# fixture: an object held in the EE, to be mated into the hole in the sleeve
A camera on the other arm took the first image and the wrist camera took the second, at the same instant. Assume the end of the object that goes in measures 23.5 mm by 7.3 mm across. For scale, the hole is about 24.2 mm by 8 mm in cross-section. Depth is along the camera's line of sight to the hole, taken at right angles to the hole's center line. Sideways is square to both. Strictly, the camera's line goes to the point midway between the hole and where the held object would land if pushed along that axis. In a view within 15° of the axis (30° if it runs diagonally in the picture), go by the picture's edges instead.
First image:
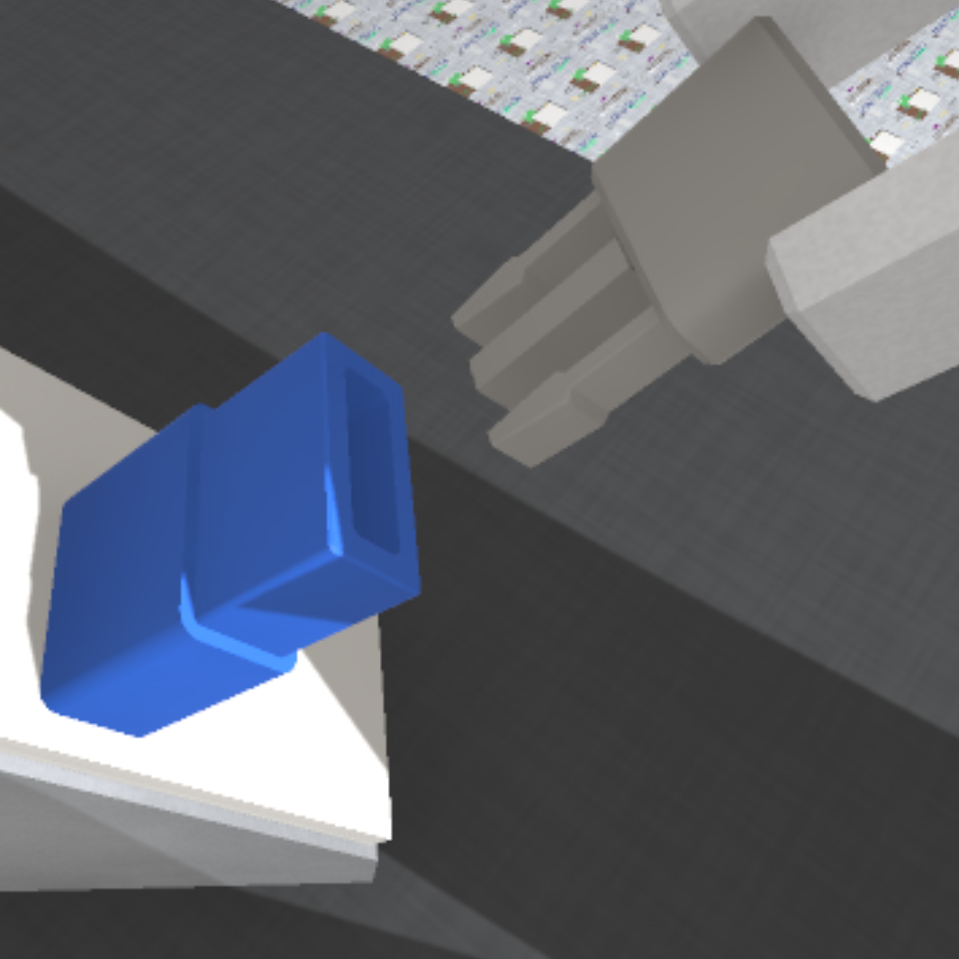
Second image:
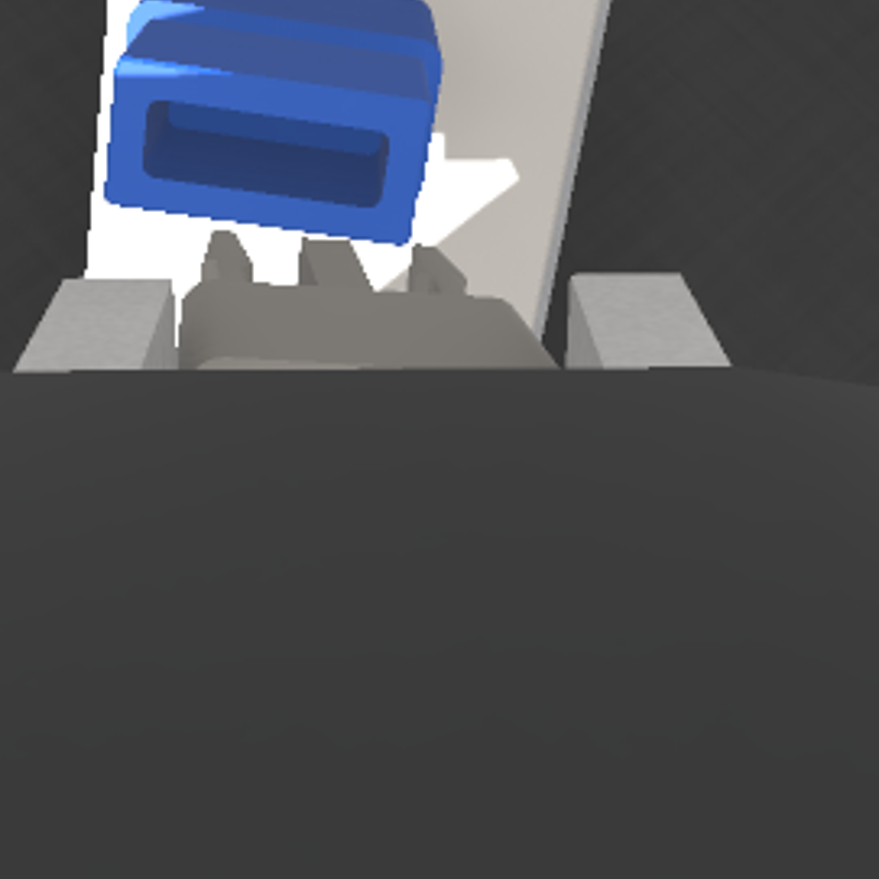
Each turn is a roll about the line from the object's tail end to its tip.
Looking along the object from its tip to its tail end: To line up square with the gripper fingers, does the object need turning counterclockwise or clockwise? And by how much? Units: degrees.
clockwise, 6 degrees
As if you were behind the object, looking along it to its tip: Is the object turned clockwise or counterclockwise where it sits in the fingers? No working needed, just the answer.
clockwise
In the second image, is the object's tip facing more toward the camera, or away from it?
away
